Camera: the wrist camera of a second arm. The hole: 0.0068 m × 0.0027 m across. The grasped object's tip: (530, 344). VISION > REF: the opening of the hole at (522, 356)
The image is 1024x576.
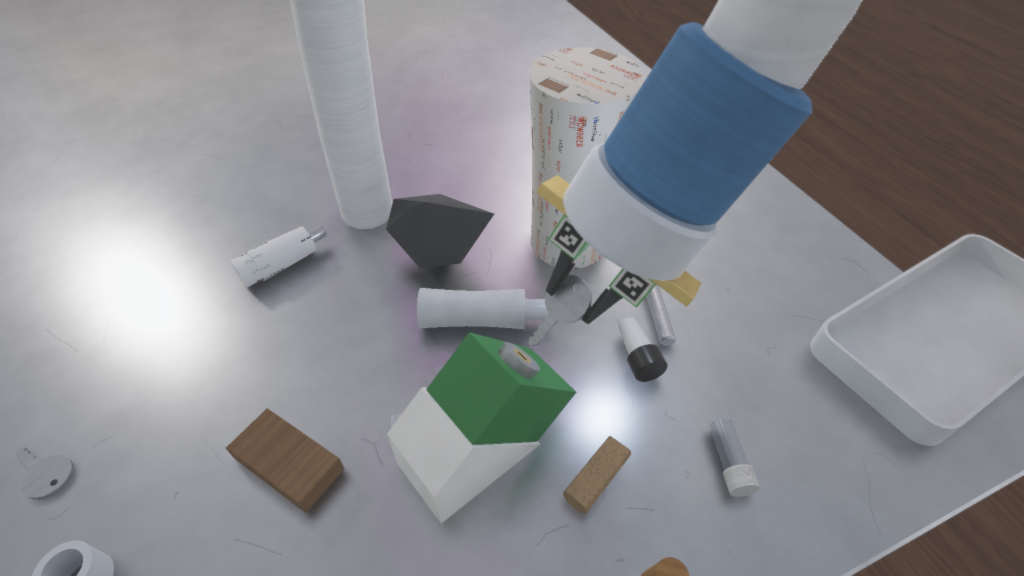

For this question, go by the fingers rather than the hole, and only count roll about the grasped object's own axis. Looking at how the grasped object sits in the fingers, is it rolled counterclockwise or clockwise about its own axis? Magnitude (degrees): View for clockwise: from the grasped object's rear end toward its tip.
Hard to tell from this view: probably between 53° clockwise and 14° clockwise. I'd look again from closer, or from another side.
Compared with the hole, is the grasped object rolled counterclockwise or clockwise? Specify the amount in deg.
Hard to tell from this view: probably between 32° clockwise and 7° counterclockwise. I'd look again from closer, or from another side.
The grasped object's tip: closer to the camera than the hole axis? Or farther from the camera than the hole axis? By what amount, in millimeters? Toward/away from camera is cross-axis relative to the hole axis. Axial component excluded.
Hard to tell from this view: probably between 1.0 mm closer and 10.0 mm farther. I'd look again from closer, or from another side.
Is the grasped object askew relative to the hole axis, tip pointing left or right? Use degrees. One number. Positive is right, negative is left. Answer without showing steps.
-2
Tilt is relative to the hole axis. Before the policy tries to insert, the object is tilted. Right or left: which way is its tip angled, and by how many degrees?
Left, 2 degrees
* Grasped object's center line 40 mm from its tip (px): (577, 287)
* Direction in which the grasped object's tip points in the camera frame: [-0.62, 0.77, 0.16]
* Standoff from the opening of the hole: 7.0 mm
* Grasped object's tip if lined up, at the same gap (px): (530, 345)
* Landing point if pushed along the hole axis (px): (522, 354)
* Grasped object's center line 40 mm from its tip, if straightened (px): (575, 285)
